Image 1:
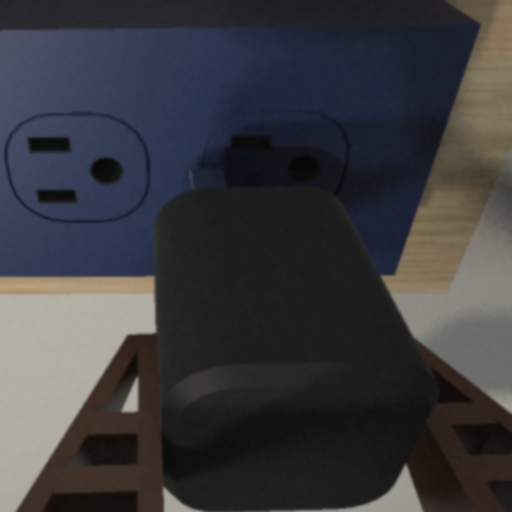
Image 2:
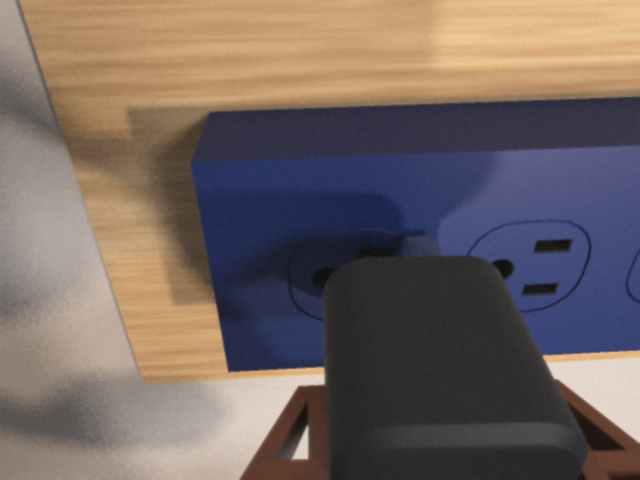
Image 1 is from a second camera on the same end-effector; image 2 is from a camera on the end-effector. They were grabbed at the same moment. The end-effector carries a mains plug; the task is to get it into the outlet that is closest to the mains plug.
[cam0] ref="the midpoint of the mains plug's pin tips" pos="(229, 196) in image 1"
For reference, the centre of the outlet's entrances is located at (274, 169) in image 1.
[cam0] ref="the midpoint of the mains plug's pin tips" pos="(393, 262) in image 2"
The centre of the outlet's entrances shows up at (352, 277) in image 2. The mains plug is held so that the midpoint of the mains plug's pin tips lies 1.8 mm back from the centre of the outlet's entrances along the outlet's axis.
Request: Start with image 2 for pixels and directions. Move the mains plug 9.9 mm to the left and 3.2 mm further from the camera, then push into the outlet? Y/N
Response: Yes. It's already straight, so go ahead.
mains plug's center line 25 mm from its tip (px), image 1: (250, 283)
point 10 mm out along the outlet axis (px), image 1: (283, 199)
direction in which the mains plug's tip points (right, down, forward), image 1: [-0.02, -0.57, 0.82]
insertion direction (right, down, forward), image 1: [0.01, -0.57, 0.82]
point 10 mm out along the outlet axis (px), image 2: (357, 307)
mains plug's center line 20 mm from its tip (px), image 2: (409, 326)
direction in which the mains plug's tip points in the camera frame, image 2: [-0.02, -0.57, 0.82]
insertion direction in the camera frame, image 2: [-0.05, -0.56, 0.83]
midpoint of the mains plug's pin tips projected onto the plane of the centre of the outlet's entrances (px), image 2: (392, 257)
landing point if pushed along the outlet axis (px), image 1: (228, 191)

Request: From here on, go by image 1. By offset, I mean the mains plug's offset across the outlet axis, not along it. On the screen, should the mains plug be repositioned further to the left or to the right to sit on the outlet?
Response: It should be repositioned further to the right.

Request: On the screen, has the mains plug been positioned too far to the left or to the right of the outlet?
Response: It has been positioned too far to the left.
